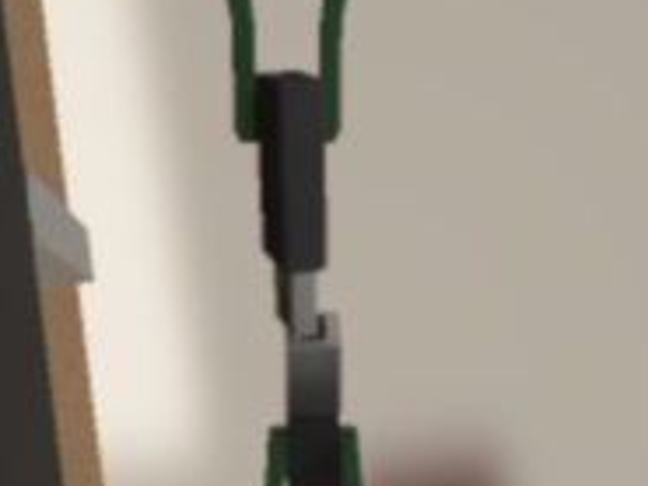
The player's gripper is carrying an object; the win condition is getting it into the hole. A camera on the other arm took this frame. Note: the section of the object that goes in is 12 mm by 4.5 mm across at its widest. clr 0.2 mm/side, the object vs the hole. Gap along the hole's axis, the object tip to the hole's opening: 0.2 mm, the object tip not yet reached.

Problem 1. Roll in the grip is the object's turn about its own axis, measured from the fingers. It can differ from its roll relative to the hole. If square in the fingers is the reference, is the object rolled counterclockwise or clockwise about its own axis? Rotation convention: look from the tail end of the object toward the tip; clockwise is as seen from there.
Counterclockwise
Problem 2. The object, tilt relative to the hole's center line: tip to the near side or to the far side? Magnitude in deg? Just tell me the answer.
0°
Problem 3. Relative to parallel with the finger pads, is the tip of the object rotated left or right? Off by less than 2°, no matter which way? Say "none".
none
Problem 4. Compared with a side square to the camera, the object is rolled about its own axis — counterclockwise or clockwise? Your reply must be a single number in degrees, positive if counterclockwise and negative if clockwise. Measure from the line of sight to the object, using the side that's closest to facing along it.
+16
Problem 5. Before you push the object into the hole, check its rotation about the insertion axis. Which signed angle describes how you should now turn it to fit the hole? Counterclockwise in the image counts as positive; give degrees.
-17°
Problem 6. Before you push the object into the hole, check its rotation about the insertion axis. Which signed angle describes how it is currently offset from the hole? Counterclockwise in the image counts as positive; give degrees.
+17°
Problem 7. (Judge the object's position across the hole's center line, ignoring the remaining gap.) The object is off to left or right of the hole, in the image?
Left
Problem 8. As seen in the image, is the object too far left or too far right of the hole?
Too far left
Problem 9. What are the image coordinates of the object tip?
[295, 325]
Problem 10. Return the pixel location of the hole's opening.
[313, 327]
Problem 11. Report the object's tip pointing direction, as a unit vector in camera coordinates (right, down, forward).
[0.02, 0.89, 0.45]
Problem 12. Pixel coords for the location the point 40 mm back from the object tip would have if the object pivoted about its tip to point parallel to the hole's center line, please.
[294, 88]
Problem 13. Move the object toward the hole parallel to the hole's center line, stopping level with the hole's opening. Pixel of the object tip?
[295, 326]
